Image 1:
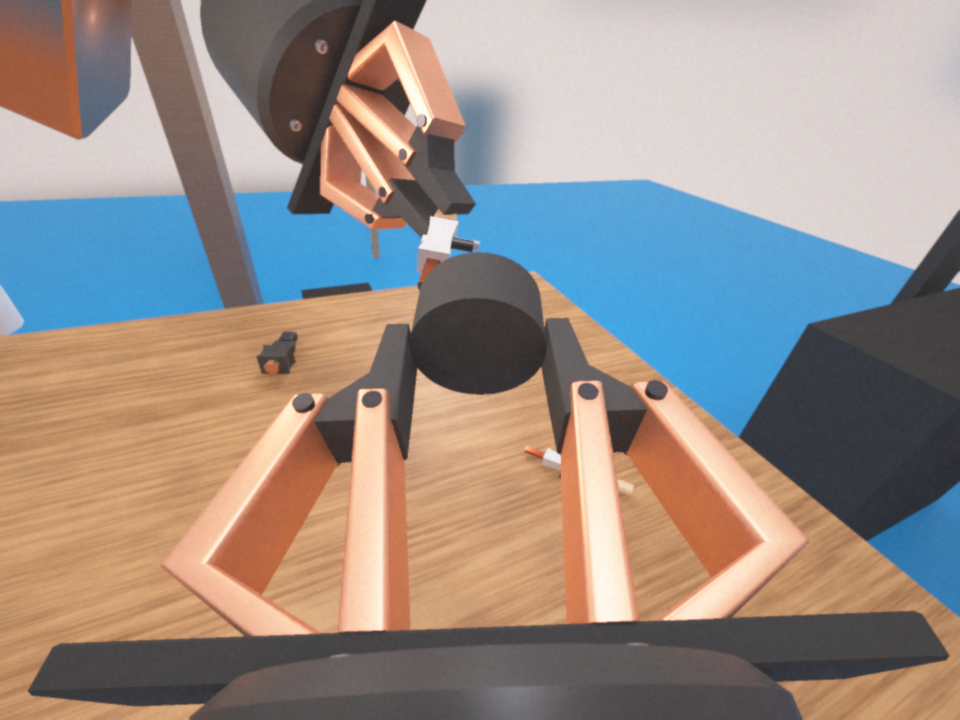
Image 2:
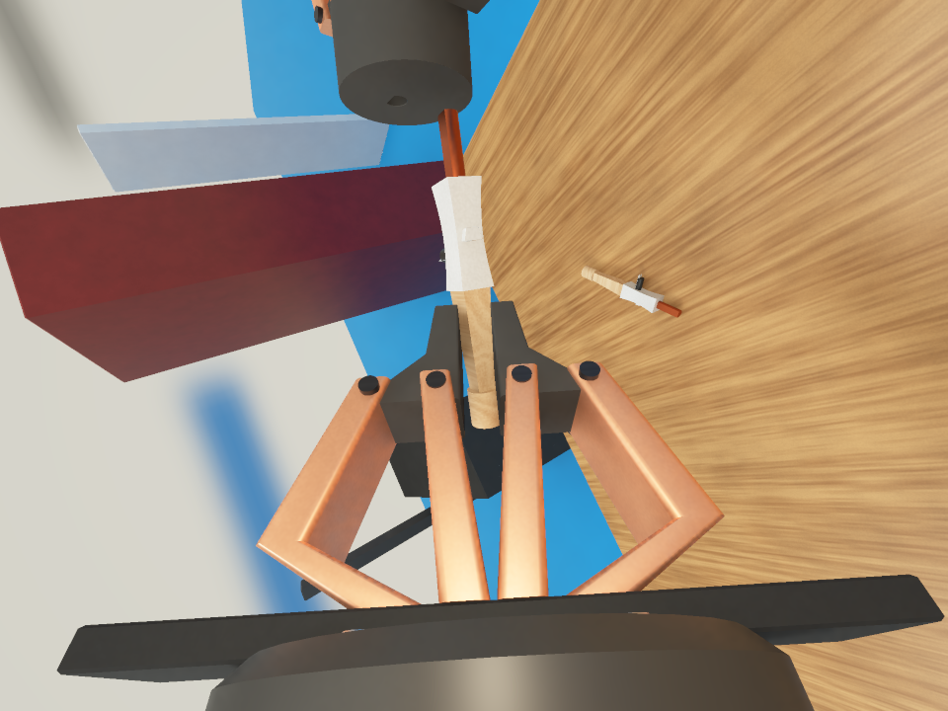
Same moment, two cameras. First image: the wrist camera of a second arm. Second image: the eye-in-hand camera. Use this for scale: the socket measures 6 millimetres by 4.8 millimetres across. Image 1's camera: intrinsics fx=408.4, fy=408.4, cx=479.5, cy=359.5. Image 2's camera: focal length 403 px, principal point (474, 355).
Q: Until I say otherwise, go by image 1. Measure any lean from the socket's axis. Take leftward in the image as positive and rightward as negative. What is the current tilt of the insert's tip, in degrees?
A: 2.8°
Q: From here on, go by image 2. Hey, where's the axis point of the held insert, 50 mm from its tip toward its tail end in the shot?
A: (472, 309)
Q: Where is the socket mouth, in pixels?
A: (396, 101)
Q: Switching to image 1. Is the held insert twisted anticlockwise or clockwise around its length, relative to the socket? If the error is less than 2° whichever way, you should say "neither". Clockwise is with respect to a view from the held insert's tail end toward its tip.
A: anticlockwise
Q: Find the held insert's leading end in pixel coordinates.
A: (425, 286)
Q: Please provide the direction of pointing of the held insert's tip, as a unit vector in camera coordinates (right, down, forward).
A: [-0.06, 0.66, -0.75]
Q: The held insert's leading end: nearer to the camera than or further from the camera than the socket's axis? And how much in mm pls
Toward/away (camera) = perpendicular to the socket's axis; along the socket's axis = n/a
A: further, 5.7 mm
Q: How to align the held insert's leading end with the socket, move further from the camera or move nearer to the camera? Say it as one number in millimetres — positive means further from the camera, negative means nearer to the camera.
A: -5.7
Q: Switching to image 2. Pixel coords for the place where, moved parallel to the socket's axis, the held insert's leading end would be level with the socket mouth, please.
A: (443, 67)
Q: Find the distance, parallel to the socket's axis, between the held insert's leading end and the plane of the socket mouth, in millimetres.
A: 10.6 mm
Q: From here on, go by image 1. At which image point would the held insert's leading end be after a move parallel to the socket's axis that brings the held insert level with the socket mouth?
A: (421, 307)
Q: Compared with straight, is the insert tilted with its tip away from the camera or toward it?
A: It's tilted with its tip toward the camera.
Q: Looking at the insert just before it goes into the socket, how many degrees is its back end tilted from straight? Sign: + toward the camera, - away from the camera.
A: -5.5°
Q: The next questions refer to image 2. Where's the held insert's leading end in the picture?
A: (446, 112)
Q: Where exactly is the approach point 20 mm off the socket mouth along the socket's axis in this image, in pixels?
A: (403, 174)
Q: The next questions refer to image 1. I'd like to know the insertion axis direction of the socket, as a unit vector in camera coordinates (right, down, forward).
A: [-0.03, 0.73, -0.68]
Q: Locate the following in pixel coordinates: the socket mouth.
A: (490, 300)
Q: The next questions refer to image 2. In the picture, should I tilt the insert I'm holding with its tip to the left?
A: No
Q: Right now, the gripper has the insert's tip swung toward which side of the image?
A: Left
